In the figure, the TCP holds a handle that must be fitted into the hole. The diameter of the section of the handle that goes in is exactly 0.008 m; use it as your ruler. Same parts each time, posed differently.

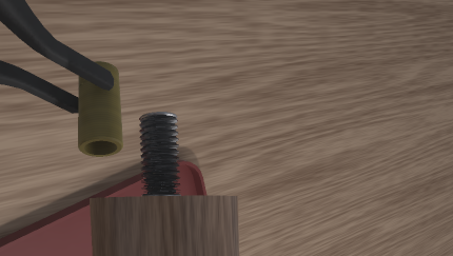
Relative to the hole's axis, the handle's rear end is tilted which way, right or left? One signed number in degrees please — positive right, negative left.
-2

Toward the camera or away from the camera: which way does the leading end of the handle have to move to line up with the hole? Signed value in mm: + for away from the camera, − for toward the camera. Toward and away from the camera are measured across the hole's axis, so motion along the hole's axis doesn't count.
18.2

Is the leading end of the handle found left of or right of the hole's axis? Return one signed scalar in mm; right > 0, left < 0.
13.5

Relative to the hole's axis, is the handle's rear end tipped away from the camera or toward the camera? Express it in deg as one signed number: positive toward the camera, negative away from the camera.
-16

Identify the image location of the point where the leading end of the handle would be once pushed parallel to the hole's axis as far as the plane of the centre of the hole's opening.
[157, 106]

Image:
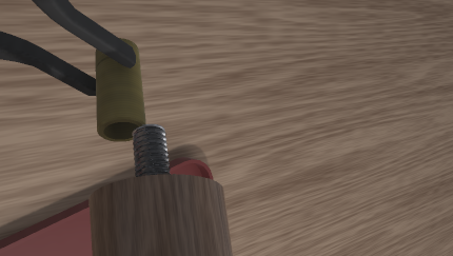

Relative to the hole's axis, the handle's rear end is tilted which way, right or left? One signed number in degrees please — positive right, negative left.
0

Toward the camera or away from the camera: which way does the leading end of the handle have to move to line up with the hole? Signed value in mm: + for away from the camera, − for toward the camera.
-0.9

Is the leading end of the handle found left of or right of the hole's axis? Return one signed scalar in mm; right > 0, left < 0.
6.3

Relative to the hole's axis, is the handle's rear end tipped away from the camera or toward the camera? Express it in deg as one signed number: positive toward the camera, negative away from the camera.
0

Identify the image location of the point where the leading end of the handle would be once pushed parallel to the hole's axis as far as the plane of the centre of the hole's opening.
[148, 130]

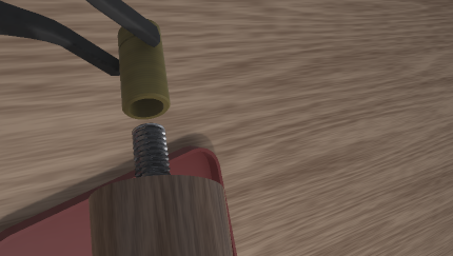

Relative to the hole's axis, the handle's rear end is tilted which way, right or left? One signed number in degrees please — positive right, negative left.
0

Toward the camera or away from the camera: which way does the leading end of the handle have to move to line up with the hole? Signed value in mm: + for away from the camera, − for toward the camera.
0.0

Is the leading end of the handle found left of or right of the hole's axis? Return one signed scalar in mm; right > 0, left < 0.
0.0

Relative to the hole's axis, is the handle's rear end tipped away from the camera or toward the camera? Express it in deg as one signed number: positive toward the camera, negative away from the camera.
0

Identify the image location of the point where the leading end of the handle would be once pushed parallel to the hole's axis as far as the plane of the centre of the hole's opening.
[146, 108]
